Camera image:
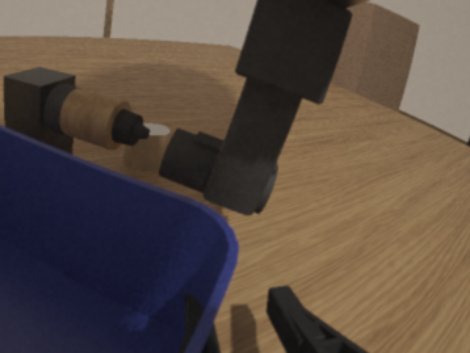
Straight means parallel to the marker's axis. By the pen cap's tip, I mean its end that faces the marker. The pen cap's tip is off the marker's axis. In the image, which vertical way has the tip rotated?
Up
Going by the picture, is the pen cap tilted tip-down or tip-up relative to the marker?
tip-up
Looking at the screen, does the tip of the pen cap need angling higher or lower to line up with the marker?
Lower
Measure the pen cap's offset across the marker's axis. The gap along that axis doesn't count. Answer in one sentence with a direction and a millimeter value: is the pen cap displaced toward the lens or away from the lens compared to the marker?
It is displaced 5.4 mm toward the lens.
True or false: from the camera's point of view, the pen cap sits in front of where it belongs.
True
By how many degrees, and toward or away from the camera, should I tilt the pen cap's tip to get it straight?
7 degrees, away from the camera.
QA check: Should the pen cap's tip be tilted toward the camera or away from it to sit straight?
The tip should be tilted 7° away from the camera.
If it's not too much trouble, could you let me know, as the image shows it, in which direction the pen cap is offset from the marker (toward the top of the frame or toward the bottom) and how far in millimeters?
Toward the bottom of the frame, 4.8 mm
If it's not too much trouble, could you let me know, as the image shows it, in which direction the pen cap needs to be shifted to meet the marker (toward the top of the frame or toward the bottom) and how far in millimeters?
Toward the top of the frame, 4.8 mm
